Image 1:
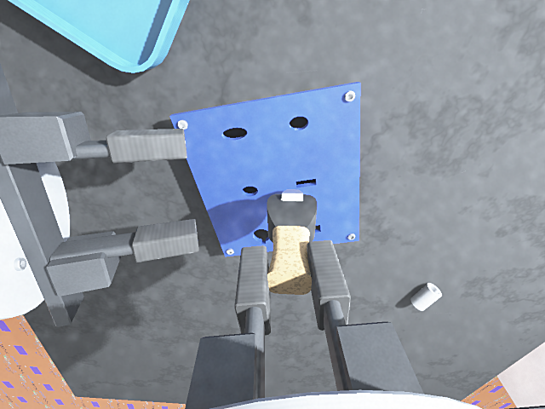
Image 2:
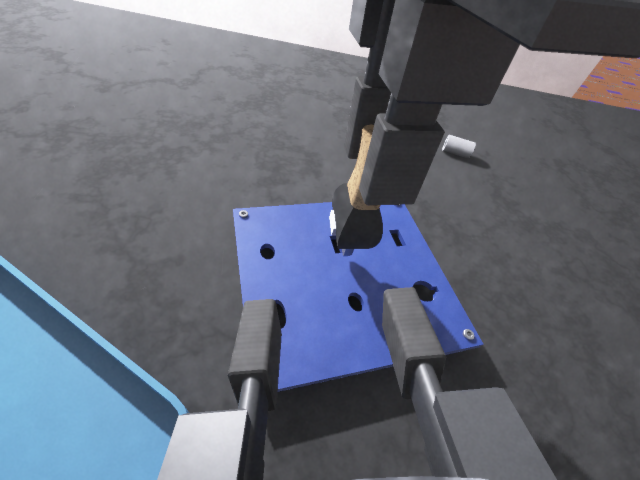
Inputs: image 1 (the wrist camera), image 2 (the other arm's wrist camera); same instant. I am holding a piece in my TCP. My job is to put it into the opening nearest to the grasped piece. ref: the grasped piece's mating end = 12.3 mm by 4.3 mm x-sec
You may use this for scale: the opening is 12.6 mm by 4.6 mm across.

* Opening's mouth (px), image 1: (306, 183)
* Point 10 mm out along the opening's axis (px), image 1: (307, 191)
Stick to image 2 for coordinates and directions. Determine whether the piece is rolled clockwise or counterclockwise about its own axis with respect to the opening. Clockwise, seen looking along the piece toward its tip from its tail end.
Clockwise
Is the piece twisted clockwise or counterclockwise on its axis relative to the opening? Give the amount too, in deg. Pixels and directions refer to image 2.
8.9° clockwise
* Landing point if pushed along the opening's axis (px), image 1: (292, 186)
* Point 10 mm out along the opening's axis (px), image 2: (339, 232)
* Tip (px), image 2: (344, 250)
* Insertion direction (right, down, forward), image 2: [-0.14, 0.63, 0.76]
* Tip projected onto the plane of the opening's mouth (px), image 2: (342, 256)
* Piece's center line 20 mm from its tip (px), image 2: (352, 227)
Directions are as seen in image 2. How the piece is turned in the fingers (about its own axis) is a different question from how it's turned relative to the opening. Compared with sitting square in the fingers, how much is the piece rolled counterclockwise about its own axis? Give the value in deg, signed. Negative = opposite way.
-3.5
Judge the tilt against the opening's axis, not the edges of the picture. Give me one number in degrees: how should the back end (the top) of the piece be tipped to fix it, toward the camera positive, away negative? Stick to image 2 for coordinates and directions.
-4.0°
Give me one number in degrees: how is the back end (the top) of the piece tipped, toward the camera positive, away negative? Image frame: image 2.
+4.0°
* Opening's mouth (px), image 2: (336, 244)
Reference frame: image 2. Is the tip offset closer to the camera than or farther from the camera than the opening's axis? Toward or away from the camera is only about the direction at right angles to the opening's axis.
Closer
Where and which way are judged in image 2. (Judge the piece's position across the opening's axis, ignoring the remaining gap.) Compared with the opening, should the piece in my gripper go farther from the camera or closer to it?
It should go farther from the camera.
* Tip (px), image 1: (292, 190)
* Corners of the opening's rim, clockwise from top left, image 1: (295, 181), (315, 178), (316, 185), (296, 187)
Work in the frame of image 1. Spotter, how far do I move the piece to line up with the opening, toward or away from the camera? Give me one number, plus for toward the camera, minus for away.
+1.1 mm
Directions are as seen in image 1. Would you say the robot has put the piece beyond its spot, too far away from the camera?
Yes
